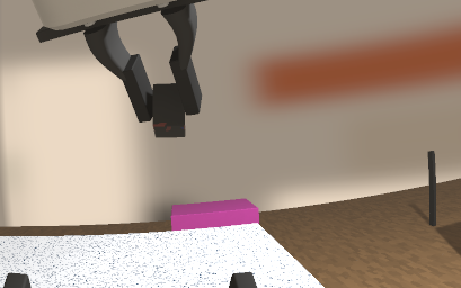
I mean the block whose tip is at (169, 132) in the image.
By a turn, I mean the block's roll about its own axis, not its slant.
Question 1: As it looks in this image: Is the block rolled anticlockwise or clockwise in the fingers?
Clockwise
